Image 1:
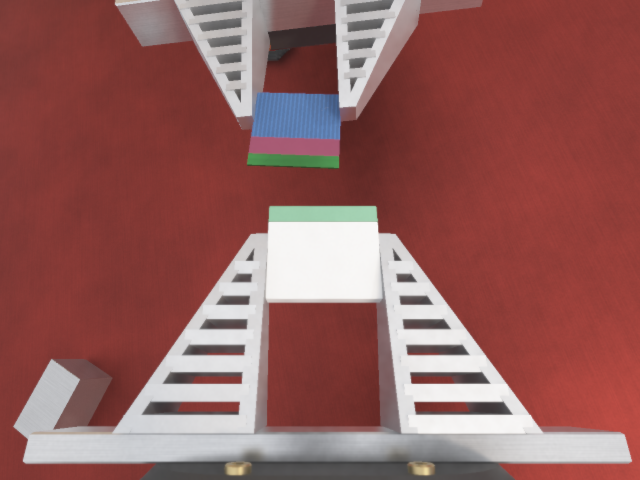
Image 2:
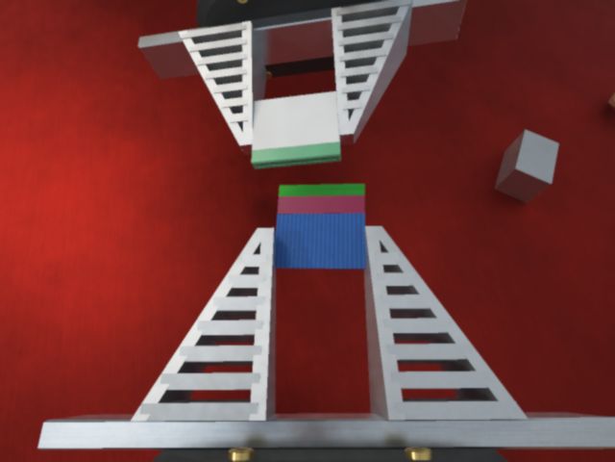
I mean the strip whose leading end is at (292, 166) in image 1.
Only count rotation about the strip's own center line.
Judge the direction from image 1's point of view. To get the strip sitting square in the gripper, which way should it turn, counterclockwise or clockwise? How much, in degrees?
Counterclockwise, 6.2°
